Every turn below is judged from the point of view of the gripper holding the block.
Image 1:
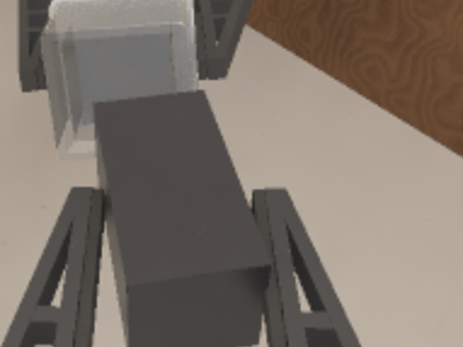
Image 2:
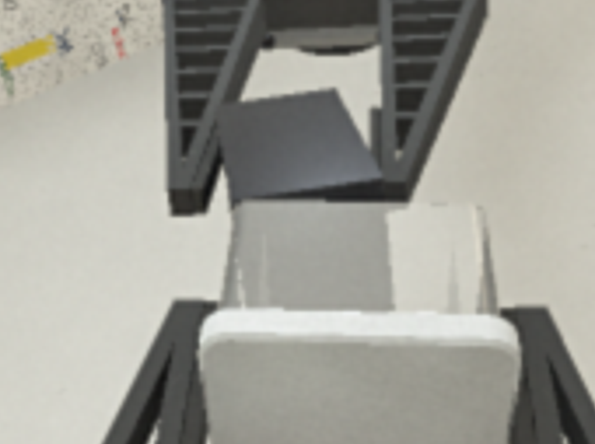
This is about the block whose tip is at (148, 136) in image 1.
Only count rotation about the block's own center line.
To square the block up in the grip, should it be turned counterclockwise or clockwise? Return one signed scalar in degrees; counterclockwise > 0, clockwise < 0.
2
